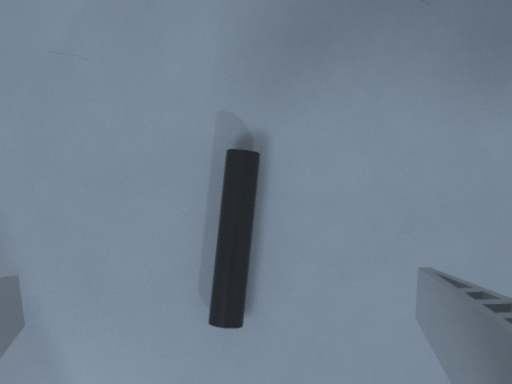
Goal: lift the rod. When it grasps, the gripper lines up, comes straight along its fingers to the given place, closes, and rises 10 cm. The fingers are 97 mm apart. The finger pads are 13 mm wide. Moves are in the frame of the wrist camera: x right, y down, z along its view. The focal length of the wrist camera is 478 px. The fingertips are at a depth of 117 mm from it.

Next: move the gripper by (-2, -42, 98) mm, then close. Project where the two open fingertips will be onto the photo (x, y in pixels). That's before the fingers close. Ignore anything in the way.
(123, 158) and (339, 154)

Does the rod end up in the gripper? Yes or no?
No
